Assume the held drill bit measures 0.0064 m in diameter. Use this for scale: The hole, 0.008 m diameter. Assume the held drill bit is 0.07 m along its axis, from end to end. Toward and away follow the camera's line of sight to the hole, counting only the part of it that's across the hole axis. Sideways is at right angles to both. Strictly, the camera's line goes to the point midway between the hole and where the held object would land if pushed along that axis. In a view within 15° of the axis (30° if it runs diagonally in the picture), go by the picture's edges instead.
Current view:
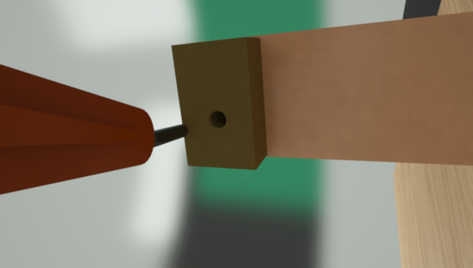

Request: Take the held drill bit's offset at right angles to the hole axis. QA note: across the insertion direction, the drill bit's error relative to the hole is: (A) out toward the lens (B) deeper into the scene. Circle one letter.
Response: B
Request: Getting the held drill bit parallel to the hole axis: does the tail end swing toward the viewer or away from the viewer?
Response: Away
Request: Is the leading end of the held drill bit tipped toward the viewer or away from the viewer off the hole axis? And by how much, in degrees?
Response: 11 degrees away
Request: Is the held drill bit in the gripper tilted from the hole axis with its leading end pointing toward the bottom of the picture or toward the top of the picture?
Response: Down
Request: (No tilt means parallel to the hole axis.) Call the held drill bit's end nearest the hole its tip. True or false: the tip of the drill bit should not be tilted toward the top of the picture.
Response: False
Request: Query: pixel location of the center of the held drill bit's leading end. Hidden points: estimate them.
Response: (182, 130)
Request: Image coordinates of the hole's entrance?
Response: (217, 119)
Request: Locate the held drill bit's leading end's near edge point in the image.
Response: (186, 128)
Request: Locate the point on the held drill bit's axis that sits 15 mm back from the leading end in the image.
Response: (168, 134)
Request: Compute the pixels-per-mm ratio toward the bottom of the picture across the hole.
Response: 2.2
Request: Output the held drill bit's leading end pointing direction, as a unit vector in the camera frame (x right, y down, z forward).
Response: [0.21, -0.12, 0.97]
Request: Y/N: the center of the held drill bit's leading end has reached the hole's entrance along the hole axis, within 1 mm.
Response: Yes
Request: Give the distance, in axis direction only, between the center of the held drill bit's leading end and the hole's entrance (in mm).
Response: 1
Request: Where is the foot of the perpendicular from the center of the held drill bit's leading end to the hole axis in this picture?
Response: (217, 120)
